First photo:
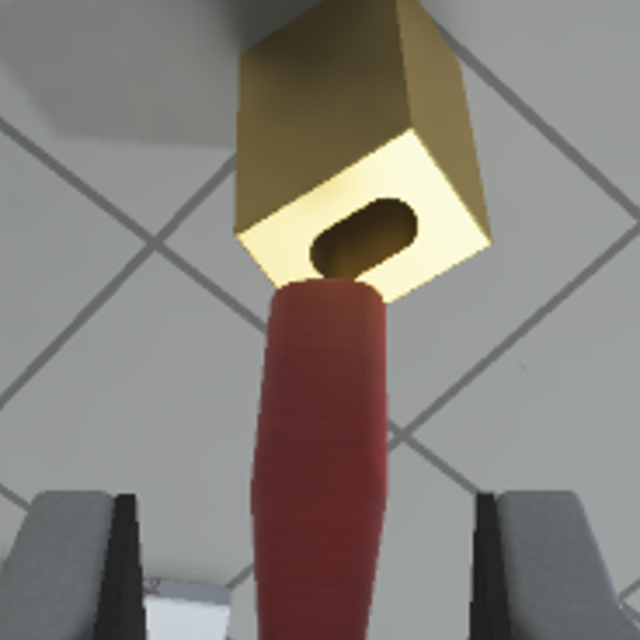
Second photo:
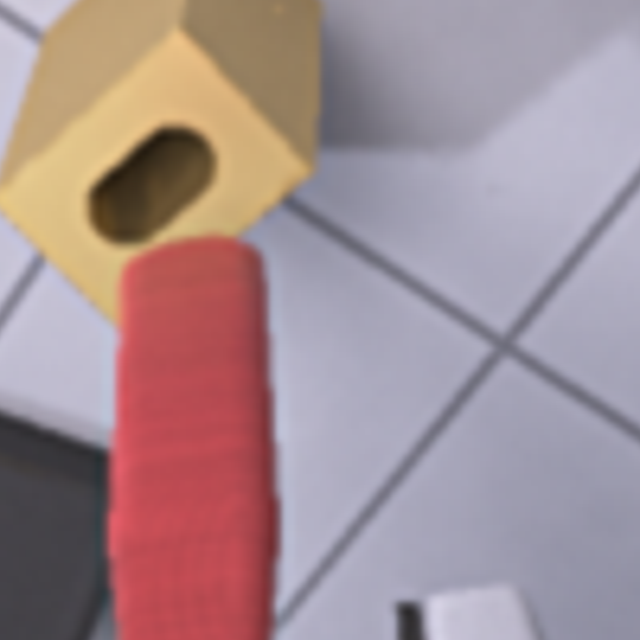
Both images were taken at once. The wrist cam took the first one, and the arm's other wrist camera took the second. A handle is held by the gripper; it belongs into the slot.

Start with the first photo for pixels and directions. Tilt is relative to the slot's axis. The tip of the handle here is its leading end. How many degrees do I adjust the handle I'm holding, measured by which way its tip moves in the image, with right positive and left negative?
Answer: -2°
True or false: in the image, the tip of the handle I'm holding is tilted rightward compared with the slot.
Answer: True
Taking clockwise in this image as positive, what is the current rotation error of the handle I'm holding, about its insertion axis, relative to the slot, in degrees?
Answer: +33°
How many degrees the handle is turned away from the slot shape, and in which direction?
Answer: 33° clockwise
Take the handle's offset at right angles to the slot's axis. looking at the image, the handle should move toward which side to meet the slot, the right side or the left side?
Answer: the right side
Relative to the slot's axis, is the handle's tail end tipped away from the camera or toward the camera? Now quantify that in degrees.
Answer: Toward, 6°
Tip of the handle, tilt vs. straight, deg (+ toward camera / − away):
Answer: -6°
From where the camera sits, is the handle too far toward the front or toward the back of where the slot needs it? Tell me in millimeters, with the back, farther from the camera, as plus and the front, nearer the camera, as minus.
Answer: -1.8 mm
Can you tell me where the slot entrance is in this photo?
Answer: (363, 240)
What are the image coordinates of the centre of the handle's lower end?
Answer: (328, 294)
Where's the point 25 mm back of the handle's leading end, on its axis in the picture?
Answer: (323, 388)
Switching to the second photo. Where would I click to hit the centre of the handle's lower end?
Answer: (192, 257)
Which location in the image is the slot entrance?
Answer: (150, 186)
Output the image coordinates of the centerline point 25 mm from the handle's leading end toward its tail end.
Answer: (194, 393)
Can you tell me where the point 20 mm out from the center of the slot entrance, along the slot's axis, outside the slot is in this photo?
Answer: (136, 265)
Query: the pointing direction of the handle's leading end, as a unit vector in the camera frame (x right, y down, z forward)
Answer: [-0.02, -0.65, 0.76]
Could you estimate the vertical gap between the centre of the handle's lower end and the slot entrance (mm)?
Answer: 16.1 mm
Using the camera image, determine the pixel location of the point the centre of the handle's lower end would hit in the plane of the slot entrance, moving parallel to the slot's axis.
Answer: (201, 194)
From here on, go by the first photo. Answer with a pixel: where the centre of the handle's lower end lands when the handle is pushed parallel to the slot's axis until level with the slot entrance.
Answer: (325, 230)
